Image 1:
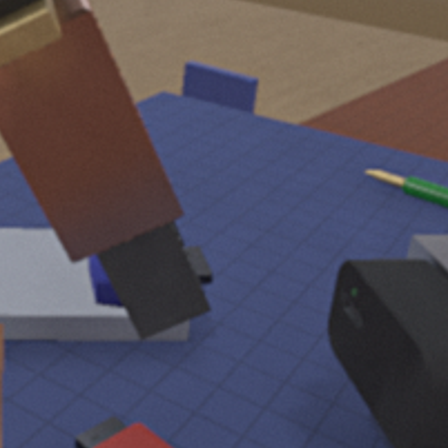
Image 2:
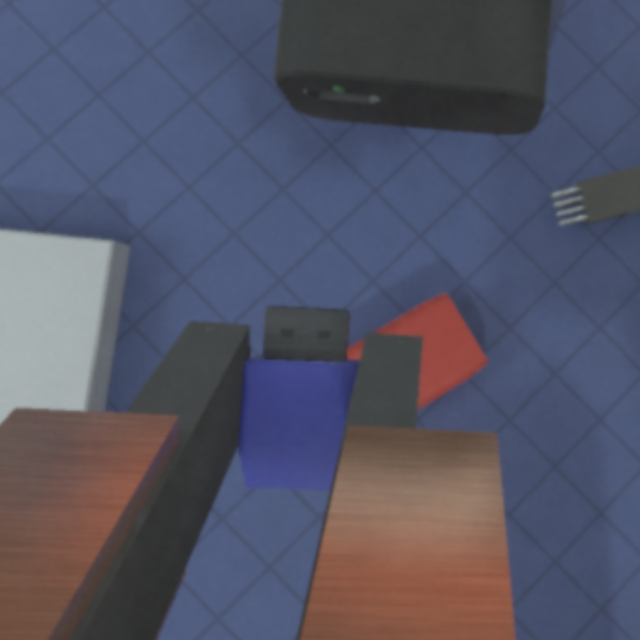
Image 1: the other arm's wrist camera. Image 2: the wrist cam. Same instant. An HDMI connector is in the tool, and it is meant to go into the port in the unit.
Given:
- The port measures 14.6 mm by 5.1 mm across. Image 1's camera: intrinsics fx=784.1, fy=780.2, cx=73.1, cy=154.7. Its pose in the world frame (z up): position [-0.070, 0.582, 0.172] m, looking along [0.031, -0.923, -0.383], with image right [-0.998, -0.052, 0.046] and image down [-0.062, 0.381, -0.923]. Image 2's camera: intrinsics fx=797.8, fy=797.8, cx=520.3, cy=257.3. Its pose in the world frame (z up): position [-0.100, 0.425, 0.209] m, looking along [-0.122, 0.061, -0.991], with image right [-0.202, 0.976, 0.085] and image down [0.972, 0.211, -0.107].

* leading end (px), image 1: [206, 266]
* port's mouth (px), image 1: [351, 309]
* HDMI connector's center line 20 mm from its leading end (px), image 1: [131, 273]
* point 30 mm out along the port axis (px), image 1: [245, 310]
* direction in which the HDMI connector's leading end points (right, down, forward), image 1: [0.99, -0.07, 0.08]
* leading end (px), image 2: [309, 308]
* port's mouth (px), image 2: [342, 97]
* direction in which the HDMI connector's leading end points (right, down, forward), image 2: [0.06, -1.00, 0.03]
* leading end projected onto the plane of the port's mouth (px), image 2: [331, 73]
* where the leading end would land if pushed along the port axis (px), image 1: [360, 265]
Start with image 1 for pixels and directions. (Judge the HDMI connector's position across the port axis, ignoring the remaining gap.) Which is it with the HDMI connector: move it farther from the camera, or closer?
Move it farther from the camera, 7.3 mm.
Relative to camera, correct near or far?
Far
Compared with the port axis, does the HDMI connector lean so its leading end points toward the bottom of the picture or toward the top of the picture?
up
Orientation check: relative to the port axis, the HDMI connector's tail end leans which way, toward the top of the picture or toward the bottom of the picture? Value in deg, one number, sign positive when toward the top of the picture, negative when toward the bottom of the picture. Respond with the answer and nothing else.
-4
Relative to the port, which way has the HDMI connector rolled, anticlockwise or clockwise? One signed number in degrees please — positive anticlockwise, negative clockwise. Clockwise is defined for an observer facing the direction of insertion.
-2
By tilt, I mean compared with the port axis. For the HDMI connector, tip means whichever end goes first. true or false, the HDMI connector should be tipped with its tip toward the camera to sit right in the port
false
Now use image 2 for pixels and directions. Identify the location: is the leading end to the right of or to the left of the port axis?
left
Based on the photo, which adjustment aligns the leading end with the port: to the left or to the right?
right
